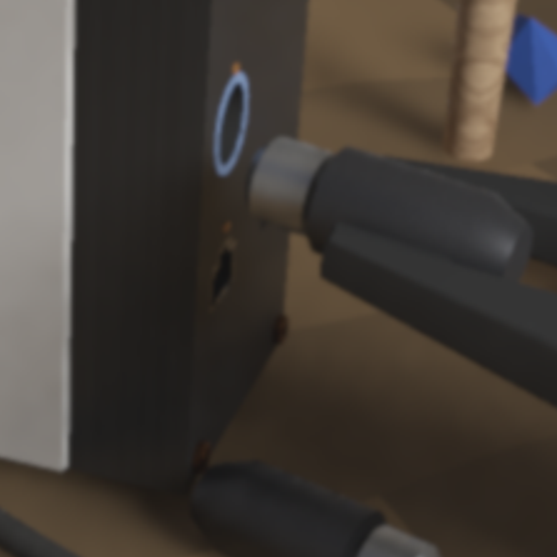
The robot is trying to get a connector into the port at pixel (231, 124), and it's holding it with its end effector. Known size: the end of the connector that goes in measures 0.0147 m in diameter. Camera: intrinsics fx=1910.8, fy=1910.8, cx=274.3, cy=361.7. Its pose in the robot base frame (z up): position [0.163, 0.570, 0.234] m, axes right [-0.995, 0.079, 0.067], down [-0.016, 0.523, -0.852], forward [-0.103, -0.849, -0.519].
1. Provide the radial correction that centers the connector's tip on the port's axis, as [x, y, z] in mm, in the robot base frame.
[-5.8, -14.8, 0.7]
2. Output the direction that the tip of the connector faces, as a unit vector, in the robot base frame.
[0.84, -0.54, 0.04]
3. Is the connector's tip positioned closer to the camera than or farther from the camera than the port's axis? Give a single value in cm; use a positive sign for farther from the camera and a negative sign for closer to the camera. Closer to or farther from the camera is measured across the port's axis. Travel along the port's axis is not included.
-1.40
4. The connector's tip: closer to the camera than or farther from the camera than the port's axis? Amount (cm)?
closer, 1.40 cm
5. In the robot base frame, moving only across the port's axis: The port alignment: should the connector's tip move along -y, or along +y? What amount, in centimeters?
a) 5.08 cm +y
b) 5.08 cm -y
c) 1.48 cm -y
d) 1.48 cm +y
c
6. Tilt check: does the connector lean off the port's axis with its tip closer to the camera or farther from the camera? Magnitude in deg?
farther, 8.8 degrees
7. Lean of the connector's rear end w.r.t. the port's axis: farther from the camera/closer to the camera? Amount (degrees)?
closer, 8.8 degrees
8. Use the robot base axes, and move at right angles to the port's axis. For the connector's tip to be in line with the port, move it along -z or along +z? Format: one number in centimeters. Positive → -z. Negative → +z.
-0.07
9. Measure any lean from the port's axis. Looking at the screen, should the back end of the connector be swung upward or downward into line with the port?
upward
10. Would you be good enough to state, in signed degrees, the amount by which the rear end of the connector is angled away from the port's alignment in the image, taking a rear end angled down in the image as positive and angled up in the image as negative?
+7.0°
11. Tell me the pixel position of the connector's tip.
(259, 174)
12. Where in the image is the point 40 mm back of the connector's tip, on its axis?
(478, 249)
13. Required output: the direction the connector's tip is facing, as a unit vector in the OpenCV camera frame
[-0.88, -0.33, 0.35]
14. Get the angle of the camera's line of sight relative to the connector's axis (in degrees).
67.5 degrees
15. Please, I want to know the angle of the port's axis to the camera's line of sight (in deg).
74.9 degrees
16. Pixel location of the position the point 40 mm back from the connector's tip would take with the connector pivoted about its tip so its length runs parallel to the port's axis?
(493, 220)
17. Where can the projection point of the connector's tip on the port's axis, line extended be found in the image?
(286, 134)
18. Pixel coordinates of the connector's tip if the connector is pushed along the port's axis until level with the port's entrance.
(202, 163)
